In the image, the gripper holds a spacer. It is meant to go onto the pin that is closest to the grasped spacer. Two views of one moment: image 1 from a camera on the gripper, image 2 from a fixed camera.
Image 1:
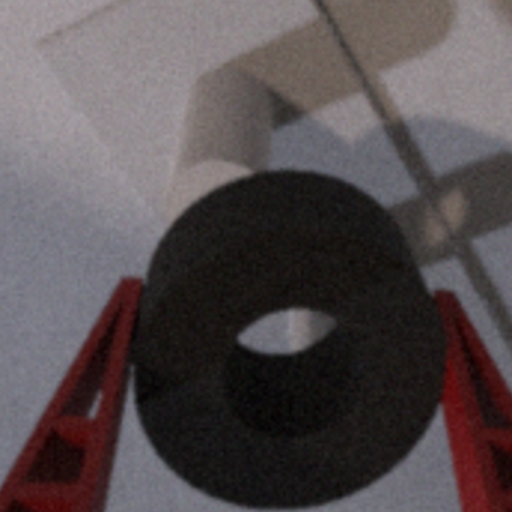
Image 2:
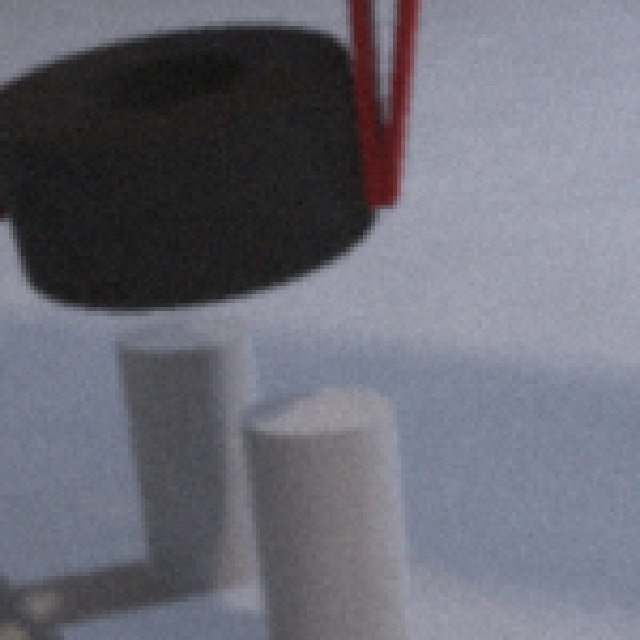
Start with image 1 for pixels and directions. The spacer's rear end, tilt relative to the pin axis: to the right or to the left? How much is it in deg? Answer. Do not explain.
Right, 4 degrees
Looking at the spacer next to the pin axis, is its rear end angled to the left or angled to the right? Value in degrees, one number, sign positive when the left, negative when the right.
-4
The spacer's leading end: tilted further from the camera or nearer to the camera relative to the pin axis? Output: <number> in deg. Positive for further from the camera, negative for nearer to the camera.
9
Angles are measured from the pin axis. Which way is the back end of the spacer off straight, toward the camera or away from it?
Toward the camera, by 9°.
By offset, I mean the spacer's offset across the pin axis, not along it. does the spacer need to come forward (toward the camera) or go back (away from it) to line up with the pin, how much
forward, 1.2 mm
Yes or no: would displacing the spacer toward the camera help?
Yes
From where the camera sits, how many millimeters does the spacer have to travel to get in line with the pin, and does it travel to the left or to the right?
12.1 mm, to the left
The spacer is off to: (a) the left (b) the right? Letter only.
b
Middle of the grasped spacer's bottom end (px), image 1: x=282, y=297
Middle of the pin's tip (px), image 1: x=216, y=207
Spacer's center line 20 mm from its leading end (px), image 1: x=293, y=373
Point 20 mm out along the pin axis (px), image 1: x=208, y=278
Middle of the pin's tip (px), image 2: x=317, y=410
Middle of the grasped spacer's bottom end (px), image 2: x=203, y=239
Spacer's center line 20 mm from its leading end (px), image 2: x=166, y=83
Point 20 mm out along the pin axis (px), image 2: x=300, y=258
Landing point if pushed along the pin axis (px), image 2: x=225, y=411
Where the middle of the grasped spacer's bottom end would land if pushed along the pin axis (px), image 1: x=282, y=215
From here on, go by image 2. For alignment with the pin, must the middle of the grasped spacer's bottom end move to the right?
Yes
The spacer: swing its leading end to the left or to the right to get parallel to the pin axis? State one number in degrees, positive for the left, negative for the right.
6
